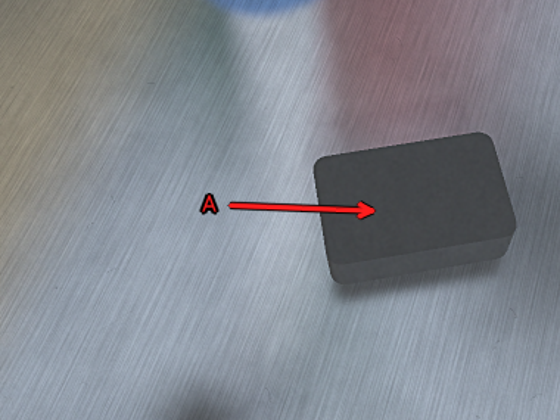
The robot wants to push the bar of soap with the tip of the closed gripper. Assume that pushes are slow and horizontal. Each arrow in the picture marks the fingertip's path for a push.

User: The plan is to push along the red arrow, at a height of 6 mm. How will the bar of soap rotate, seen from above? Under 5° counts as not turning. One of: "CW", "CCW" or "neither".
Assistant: neither
